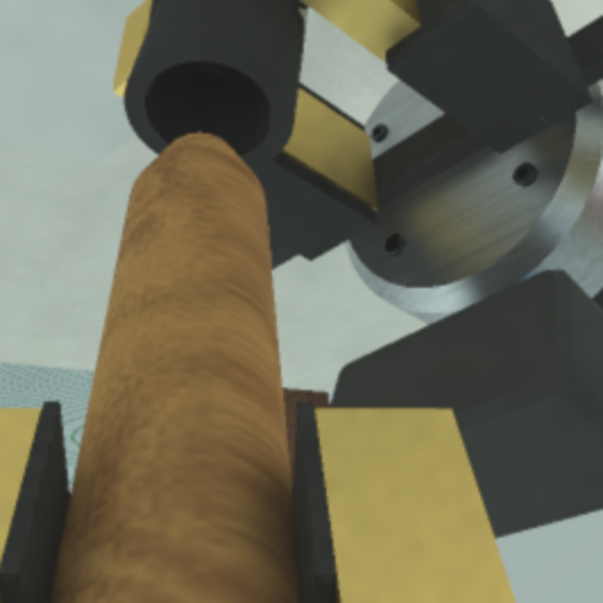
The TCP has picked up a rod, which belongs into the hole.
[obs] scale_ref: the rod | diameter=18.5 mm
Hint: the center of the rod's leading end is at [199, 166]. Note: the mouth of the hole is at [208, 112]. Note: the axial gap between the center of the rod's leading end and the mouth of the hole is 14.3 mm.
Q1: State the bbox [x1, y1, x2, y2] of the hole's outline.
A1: [145, 61, 271, 159]
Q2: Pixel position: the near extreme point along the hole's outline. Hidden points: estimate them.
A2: [220, 63]
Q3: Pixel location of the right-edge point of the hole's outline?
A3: [270, 128]
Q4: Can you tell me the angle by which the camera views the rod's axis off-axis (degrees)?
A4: 30 deg
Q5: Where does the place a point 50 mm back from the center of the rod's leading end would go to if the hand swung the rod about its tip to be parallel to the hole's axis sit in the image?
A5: [110, 525]
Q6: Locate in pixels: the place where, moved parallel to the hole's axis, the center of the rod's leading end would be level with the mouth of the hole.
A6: [215, 103]
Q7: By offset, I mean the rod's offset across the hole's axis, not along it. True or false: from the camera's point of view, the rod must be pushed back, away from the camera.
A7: True
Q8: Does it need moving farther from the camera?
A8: Yes.
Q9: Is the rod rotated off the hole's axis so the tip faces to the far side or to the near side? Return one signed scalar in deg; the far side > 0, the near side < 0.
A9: +16
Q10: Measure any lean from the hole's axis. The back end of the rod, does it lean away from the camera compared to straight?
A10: No
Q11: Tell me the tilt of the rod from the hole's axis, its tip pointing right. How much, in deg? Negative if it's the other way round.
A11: -5
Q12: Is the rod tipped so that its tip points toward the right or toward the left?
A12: Its tip points toward the left.
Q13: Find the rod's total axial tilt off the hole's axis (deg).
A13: 17 deg
